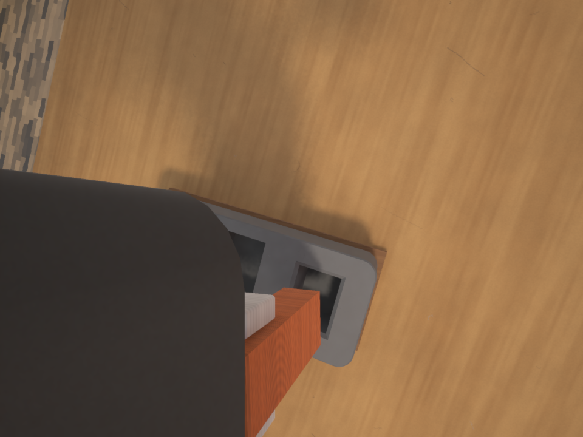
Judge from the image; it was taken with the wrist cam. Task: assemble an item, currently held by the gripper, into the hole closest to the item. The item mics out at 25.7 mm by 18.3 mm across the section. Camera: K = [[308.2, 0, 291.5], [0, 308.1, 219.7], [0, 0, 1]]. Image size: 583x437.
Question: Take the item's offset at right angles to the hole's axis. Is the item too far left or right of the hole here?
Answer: left

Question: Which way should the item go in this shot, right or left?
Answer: It should go right.

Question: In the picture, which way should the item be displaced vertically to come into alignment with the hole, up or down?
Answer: Up

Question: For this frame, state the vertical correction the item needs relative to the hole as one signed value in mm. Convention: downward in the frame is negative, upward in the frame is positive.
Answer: +3.2 mm

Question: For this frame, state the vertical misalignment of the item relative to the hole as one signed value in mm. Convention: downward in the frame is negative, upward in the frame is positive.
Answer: -3.2 mm

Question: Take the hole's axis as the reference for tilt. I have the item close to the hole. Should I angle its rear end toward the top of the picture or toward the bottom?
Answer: Top

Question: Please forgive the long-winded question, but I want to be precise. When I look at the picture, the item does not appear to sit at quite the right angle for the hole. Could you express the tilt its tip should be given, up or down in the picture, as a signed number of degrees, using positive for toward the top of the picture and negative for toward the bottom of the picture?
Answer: -2°

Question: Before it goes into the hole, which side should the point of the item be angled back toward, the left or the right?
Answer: It should be angled back toward the left.

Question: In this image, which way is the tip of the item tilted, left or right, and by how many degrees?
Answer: Right, 7 degrees

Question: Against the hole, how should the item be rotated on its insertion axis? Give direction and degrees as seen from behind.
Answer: Clockwise 16°

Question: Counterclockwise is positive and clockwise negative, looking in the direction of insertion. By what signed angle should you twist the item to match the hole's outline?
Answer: -16°
